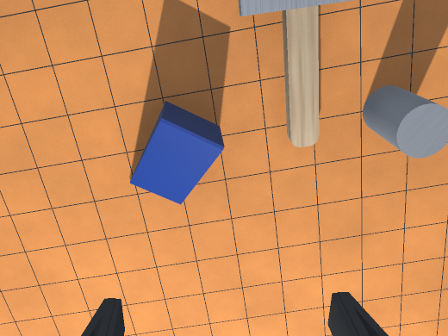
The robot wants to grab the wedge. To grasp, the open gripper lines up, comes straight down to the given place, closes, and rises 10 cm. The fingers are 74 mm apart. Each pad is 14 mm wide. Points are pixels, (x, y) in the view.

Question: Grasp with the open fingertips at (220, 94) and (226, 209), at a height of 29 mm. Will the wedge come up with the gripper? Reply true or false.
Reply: false
